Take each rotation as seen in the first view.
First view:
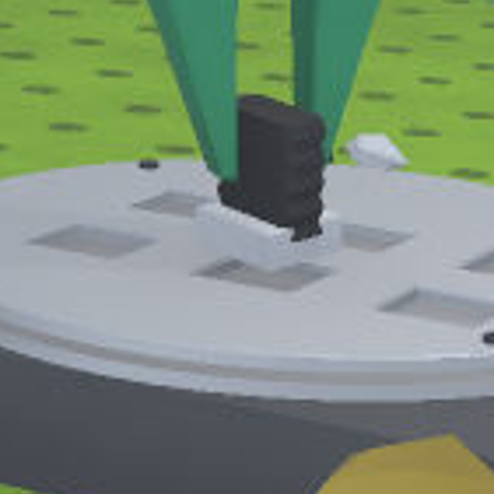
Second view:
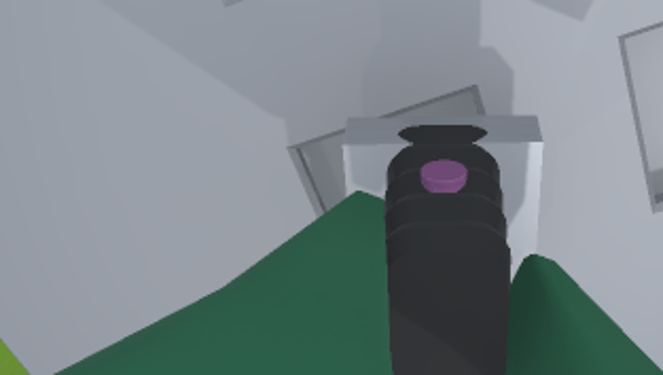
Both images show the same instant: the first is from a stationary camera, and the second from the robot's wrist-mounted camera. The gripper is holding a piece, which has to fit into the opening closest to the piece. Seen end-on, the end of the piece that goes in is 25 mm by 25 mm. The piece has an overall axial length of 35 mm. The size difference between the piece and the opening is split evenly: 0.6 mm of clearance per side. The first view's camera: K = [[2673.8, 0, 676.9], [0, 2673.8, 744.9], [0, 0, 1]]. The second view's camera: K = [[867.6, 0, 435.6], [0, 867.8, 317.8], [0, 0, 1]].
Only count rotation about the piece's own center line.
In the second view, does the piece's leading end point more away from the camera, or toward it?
away
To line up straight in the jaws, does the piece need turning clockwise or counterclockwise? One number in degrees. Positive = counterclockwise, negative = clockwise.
-24
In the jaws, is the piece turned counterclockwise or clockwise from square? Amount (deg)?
24° counterclockwise
